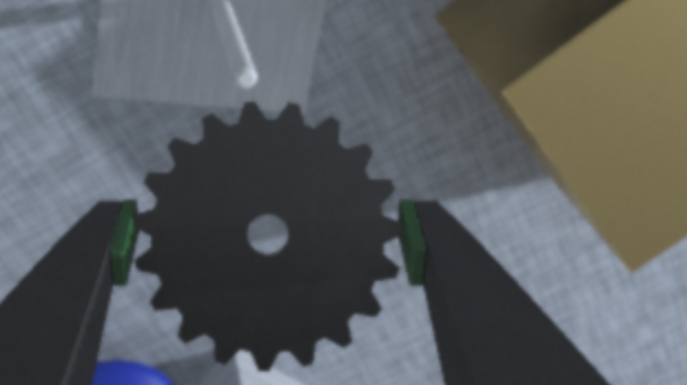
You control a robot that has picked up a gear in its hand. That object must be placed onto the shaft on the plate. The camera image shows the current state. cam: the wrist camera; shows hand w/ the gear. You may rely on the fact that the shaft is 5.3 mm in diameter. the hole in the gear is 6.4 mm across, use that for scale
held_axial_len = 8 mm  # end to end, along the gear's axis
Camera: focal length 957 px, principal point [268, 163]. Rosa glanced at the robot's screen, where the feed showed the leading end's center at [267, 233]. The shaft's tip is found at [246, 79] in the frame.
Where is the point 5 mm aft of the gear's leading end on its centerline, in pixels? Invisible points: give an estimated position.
[267, 234]

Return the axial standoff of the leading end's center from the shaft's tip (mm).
75.1 mm

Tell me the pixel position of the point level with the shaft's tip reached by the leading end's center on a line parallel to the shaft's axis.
[216, 58]

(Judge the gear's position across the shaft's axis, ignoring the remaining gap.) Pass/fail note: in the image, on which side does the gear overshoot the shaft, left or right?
Left

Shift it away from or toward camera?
Away

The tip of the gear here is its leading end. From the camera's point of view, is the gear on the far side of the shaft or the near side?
The near side

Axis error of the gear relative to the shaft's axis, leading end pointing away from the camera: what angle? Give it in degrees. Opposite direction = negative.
32

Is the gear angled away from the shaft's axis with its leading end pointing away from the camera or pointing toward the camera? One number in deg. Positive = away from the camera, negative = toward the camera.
32
